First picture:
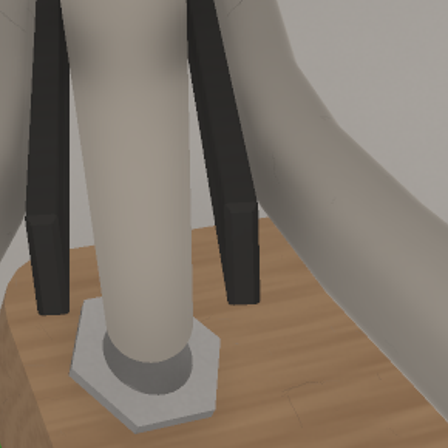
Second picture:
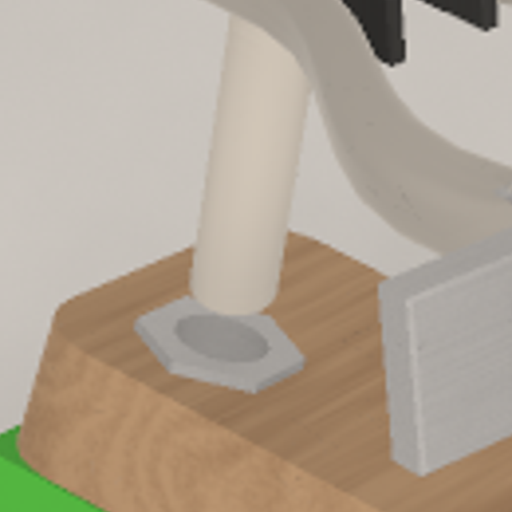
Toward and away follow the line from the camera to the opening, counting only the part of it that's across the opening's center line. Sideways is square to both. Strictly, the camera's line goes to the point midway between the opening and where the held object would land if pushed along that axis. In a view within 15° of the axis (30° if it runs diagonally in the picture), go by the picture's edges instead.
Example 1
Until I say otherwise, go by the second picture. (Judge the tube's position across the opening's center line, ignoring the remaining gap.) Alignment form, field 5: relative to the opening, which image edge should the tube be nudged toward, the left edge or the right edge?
Right edge
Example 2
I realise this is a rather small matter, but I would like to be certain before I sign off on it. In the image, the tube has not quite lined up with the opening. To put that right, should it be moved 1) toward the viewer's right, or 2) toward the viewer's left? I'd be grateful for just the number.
1
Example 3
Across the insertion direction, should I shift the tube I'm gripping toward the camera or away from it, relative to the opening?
I should shift it away from the camera.
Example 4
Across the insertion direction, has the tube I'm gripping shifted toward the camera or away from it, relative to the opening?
It has shifted toward the camera.
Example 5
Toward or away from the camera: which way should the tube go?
Away from the camera
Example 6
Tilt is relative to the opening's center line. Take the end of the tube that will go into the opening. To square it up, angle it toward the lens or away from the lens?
Toward the lens
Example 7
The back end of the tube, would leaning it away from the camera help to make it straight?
Yes
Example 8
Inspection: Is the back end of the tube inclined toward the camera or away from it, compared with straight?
The back end is inclined 18.5° toward the camera.
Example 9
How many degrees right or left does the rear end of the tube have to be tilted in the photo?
5.8° right.
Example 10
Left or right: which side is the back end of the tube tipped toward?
Left
